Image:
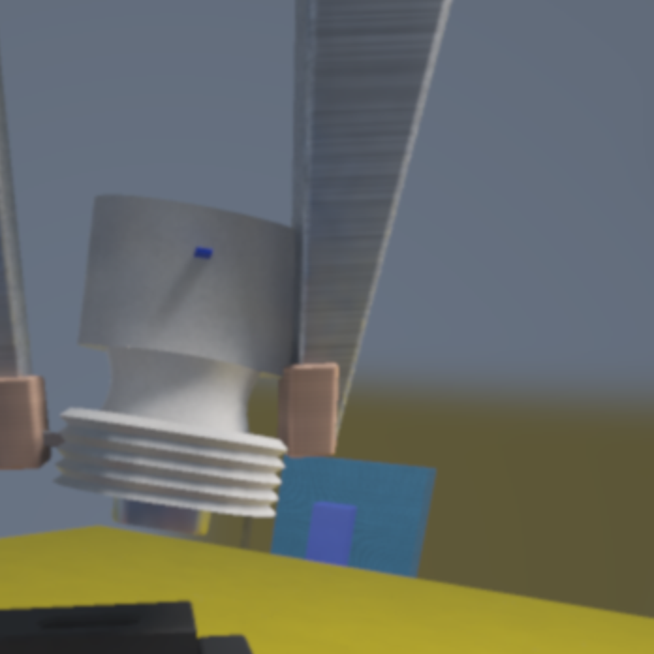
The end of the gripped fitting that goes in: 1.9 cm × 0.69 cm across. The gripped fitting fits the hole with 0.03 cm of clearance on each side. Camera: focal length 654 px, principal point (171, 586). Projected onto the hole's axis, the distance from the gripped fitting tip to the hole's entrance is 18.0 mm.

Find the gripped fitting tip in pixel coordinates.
(159, 527)
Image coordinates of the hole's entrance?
(90, 620)
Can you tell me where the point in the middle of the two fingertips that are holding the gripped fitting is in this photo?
(165, 458)
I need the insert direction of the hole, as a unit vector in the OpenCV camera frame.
[0.04, 0.97, 0.22]
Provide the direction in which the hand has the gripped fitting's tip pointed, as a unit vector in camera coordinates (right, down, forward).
[-0.15, 0.97, 0.21]
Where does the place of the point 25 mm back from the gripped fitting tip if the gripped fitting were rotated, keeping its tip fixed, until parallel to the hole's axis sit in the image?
(153, 393)
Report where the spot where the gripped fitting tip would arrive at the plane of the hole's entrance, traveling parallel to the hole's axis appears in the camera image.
(163, 616)
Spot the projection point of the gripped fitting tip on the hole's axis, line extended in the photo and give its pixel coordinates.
(83, 531)
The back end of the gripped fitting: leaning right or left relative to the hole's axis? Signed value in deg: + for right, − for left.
+11
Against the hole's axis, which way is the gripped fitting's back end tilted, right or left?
right
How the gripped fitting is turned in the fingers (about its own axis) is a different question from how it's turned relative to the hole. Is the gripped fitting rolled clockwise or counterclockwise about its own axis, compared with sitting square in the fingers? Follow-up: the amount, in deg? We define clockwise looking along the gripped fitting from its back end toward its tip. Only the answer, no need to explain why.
counterclockwise, 3 deg
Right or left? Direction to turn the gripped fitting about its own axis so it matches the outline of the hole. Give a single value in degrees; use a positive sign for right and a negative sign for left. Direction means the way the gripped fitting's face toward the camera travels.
-3
